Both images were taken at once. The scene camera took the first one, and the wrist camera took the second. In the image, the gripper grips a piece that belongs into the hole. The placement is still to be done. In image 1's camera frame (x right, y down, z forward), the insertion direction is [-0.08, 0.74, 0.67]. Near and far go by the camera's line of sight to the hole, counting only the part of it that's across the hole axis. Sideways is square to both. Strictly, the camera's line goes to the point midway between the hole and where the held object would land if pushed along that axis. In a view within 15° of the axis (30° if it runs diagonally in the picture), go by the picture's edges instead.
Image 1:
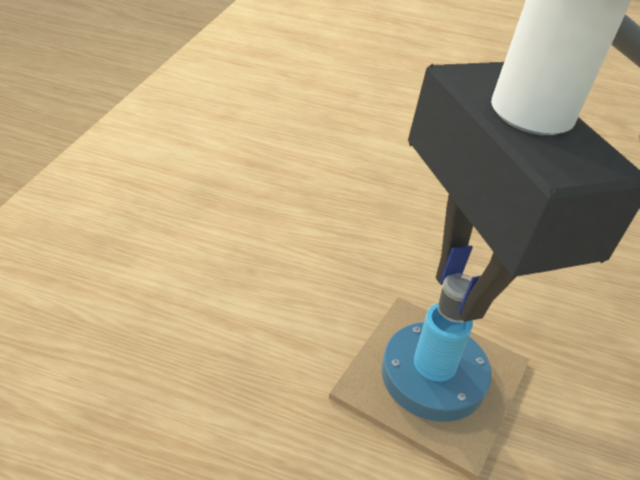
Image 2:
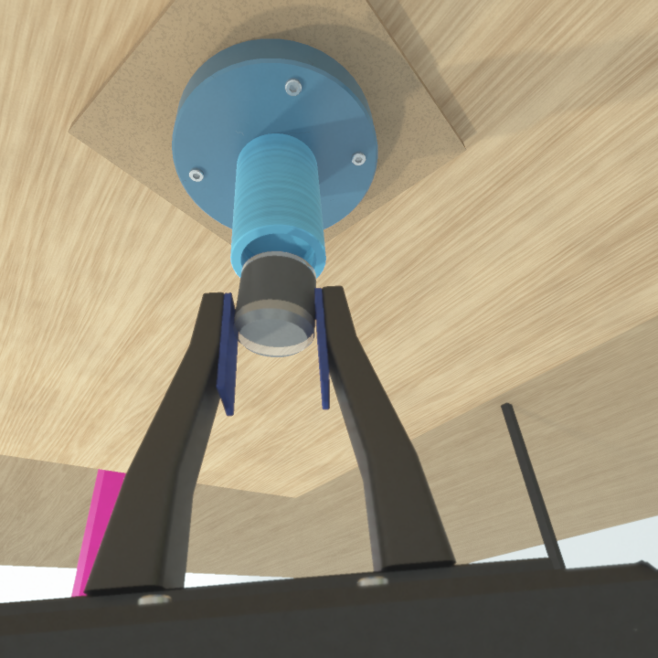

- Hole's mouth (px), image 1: (449, 319)
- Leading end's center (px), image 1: (455, 311)
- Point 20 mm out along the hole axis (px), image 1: (456, 298)
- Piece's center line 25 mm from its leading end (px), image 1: (462, 283)
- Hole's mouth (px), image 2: (278, 261)
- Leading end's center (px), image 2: (279, 273)
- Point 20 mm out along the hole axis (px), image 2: (279, 309)
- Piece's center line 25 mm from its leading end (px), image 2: (273, 338)
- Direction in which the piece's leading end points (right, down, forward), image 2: [0.01, -0.81, 0.58]
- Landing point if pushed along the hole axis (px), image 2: (279, 257)
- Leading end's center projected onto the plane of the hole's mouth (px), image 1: (452, 318)

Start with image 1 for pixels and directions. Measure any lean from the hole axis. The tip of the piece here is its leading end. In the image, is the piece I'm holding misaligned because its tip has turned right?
Yes

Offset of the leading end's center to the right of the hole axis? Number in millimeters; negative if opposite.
1.7

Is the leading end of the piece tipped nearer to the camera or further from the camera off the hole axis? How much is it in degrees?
Nearer, 3 degrees

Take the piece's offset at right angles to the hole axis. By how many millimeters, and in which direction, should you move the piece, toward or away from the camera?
1.1 mm toward the camera
